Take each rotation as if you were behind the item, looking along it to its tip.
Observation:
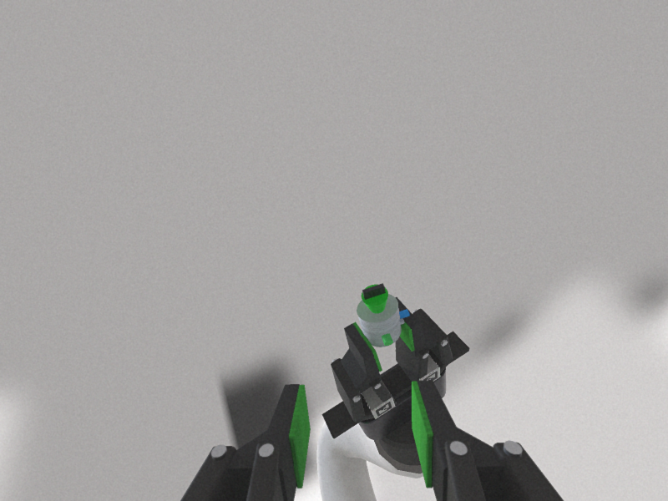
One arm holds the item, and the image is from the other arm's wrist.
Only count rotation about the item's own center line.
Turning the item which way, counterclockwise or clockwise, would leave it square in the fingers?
Clockwise

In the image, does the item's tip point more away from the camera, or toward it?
Toward
